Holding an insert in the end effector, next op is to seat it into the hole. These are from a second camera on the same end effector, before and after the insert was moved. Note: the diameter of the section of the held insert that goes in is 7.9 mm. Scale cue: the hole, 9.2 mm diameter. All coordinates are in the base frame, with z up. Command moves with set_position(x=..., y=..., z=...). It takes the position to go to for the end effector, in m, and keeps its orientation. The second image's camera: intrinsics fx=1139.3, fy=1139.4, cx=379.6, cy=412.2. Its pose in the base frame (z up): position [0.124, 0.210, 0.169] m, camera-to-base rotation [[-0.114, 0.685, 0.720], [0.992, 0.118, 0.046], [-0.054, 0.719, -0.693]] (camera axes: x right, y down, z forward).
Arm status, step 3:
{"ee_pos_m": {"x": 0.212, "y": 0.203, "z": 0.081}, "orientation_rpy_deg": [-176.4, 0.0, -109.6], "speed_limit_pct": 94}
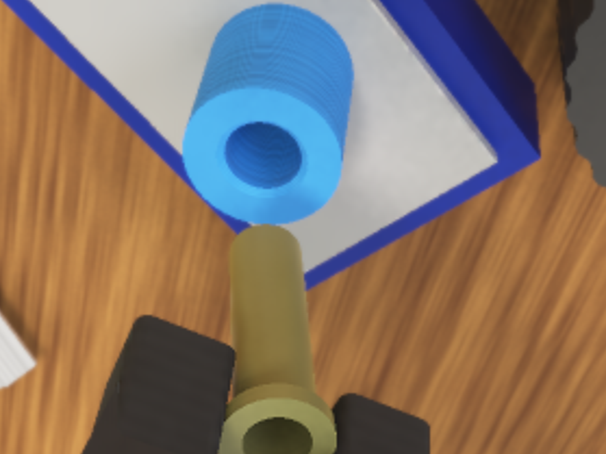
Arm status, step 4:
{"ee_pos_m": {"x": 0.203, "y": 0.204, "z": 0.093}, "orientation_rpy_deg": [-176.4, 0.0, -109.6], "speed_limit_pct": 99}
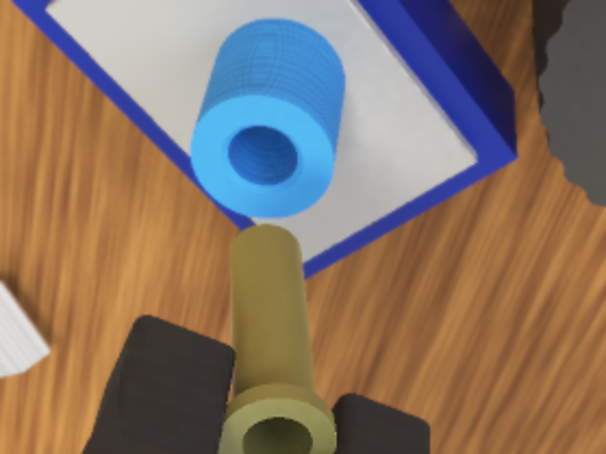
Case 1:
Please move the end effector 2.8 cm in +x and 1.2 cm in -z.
set_position(x=0.231, y=0.204, z=0.081)
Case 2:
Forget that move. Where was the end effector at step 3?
{"x": 0.212, "y": 0.203, "z": 0.081}
